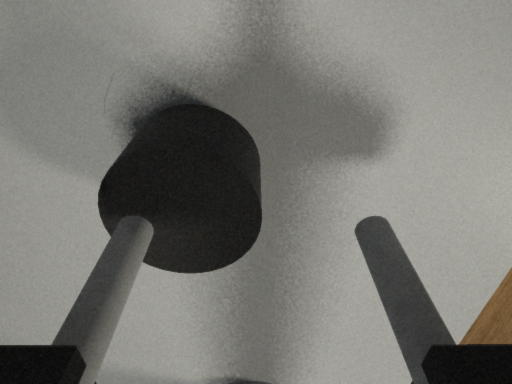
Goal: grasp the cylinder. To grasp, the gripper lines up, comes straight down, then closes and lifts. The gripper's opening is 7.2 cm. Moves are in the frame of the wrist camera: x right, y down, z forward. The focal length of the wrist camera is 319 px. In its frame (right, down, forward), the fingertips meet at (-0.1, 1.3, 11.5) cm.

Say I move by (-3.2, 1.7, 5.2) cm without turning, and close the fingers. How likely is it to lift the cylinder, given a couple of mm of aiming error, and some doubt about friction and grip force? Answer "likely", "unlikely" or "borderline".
unlikely

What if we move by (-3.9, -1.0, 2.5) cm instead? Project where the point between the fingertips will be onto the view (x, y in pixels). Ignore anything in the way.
(165, 198)

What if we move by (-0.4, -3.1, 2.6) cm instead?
(246, 150)

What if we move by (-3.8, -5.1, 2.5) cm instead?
(167, 104)

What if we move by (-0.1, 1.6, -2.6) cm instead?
(251, 294)
